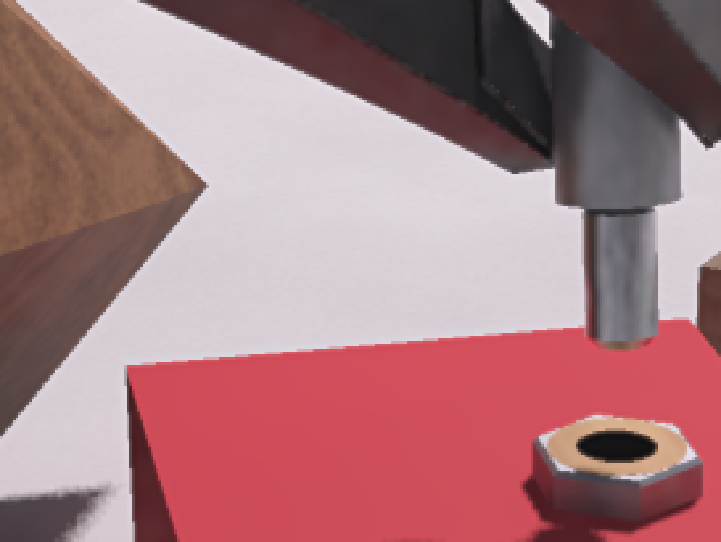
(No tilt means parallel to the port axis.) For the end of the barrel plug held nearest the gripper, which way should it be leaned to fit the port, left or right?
right

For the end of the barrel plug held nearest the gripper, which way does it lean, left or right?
left

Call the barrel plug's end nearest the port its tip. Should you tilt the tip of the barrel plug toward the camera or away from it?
away

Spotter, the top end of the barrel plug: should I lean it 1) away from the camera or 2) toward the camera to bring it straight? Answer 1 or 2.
2

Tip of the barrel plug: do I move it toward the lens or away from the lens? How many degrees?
Away from the lens, 11°
